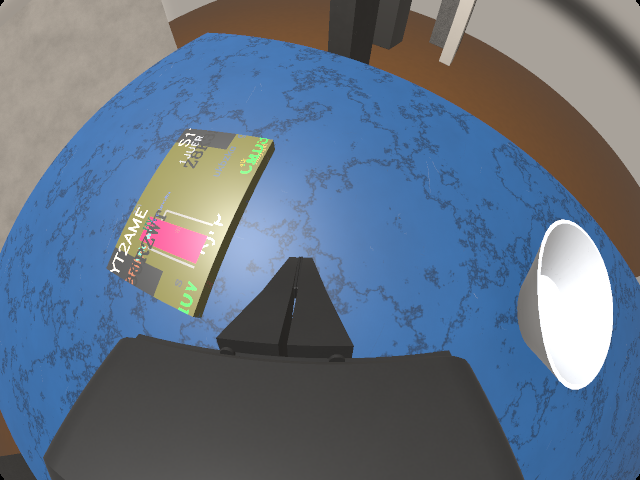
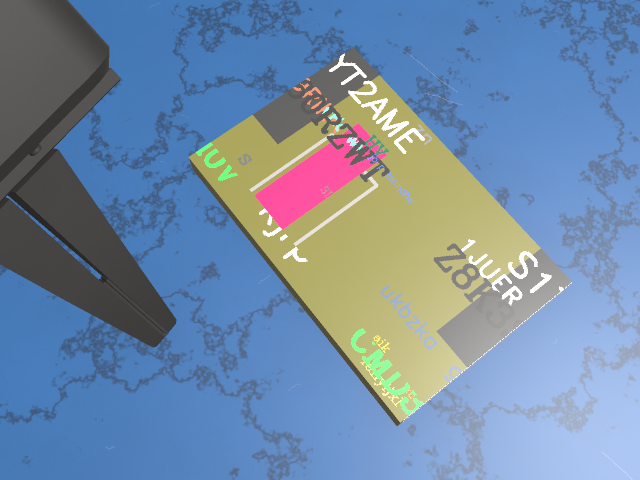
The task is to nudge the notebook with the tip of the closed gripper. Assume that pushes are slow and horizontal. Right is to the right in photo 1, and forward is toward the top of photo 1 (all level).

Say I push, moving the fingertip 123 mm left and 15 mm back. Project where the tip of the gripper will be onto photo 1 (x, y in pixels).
(142, 274)

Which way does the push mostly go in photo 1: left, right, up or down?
left

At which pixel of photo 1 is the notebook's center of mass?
(186, 204)

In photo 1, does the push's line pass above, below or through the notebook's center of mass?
Below it

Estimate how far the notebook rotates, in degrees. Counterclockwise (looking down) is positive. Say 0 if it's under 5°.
-35

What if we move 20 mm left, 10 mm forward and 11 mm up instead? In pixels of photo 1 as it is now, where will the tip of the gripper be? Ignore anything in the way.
(269, 240)

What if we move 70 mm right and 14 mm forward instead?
(401, 242)
